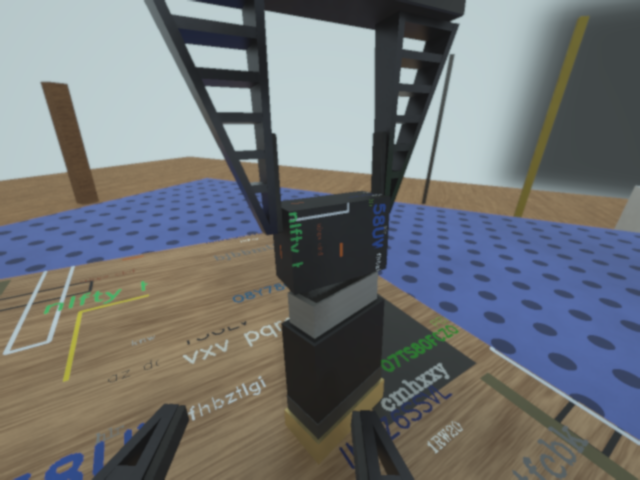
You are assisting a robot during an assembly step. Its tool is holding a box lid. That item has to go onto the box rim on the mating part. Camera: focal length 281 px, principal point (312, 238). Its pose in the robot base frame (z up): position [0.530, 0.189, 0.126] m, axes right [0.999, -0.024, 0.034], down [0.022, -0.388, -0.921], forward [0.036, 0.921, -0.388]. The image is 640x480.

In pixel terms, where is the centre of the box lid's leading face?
(332, 272)
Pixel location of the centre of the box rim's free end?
(335, 281)
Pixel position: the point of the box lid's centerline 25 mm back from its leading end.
(331, 211)
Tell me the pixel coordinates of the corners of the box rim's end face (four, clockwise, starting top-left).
(287, 292), (351, 262), (378, 271), (313, 306)
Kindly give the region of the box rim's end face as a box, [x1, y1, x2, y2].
[287, 262, 378, 306]
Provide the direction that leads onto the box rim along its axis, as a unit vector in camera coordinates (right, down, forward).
[0.04, 0.95, 0.32]
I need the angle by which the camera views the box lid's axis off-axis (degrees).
64°
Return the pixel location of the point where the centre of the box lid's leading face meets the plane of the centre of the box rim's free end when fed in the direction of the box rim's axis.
(332, 279)
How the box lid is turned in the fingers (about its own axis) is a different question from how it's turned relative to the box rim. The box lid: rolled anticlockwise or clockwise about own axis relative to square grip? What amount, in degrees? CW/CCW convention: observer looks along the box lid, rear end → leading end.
0°
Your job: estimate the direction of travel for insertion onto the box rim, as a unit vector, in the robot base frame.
[0.07, -0.08, -0.99]
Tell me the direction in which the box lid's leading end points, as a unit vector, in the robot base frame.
[0.06, -0.07, -1.00]
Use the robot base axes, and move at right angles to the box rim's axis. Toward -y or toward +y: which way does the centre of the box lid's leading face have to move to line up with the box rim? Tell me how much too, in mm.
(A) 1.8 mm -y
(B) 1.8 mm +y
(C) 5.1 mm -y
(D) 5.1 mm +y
A
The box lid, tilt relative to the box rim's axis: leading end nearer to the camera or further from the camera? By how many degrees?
0°
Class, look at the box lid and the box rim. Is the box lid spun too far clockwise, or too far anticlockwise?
clockwise
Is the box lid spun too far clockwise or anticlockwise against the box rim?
clockwise
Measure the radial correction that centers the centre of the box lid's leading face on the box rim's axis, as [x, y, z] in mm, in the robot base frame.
[1.2, -1.8, 0.2]
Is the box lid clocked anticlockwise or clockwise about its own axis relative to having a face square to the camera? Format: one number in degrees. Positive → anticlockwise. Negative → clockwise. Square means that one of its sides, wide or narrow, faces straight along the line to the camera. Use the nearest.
+31
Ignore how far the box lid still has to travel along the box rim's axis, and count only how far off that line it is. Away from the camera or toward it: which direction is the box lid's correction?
Toward the camera.
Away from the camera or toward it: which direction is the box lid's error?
Away from the camera.
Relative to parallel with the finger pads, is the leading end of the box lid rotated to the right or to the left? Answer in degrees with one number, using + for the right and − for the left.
0
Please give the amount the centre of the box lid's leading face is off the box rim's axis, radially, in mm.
2.2 mm
